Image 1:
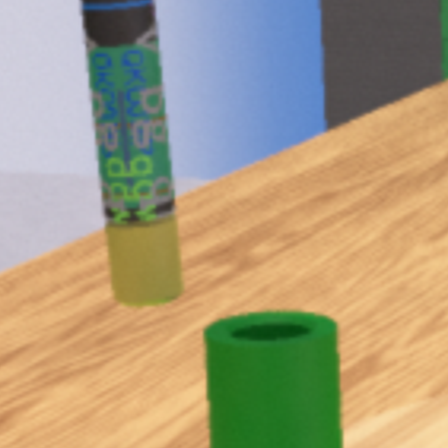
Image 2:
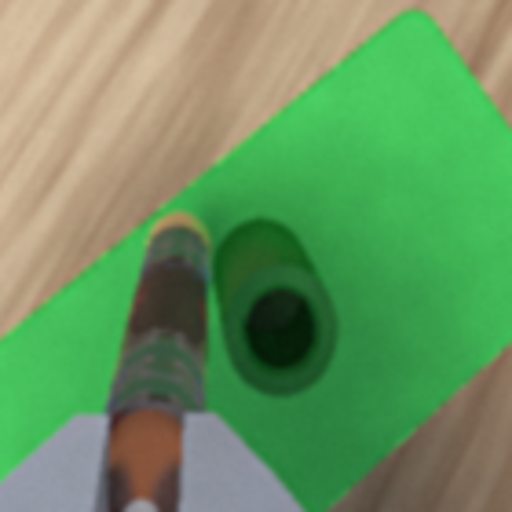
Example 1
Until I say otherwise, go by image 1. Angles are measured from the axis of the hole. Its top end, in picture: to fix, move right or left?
right
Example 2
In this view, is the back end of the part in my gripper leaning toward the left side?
Yes
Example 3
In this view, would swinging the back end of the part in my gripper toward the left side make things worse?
Yes
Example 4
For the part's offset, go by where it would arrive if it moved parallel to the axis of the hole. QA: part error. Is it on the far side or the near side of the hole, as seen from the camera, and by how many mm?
Far side, 14 mm
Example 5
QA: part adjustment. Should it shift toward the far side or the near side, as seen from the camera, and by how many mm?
Near side, 14 mm
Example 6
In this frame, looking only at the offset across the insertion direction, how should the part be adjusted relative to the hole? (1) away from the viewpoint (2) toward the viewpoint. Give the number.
2
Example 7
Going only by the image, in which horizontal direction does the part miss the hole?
Leftward
